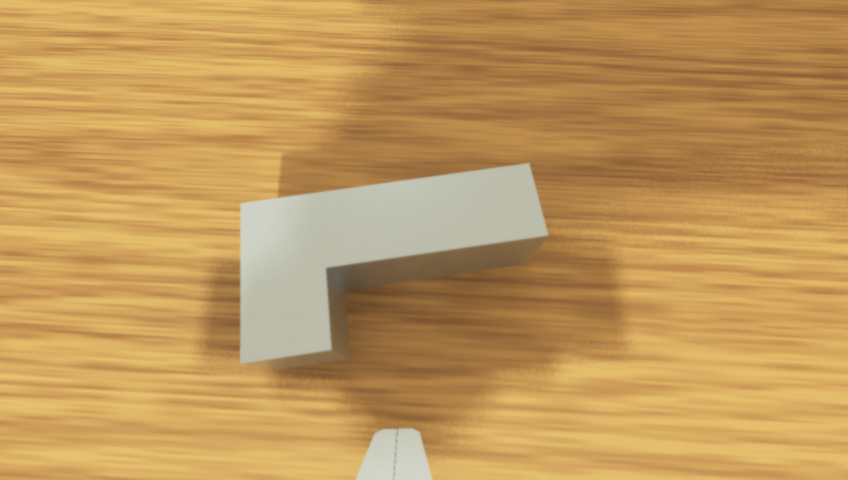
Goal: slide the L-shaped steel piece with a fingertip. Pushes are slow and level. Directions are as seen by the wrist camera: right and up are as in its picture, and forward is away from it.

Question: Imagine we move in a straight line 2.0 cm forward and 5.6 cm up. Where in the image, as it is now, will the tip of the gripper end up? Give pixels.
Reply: (401, 236)

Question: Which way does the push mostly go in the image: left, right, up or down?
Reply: up

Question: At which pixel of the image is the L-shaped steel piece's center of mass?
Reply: (376, 252)

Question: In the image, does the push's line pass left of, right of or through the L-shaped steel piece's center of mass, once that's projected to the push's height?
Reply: Right of it

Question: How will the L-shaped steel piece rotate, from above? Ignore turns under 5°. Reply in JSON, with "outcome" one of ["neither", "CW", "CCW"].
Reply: {"outcome": "CCW"}

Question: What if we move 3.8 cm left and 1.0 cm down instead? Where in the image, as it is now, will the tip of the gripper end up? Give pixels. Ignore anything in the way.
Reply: (262, 470)
